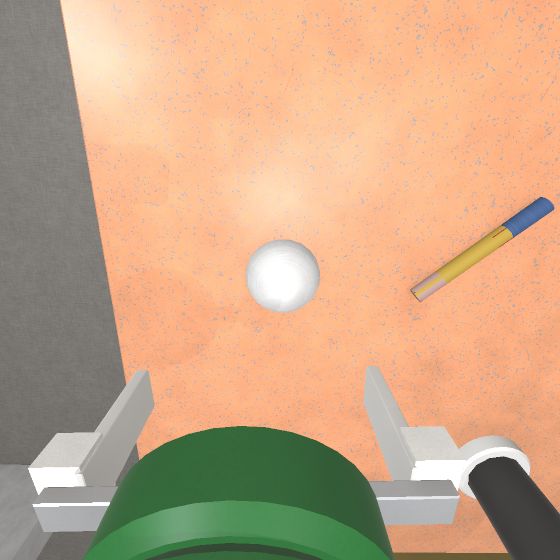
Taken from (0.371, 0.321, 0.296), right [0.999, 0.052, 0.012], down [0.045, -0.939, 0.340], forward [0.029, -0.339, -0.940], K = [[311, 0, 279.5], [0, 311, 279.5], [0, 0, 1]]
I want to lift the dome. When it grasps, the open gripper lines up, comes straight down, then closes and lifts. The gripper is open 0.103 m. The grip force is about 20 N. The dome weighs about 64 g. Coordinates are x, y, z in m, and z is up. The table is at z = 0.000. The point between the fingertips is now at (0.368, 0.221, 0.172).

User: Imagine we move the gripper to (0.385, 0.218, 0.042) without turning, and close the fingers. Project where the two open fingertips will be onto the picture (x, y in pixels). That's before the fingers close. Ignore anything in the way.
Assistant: (227, 293) and (344, 291)

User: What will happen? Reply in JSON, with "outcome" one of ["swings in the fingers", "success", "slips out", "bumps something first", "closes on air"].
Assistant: {"outcome": "closes on air"}

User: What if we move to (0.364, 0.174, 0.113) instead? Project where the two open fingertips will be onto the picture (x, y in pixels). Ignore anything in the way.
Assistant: (183, 386) and (327, 384)

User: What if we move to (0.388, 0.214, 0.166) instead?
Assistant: (198, 391) and (398, 388)
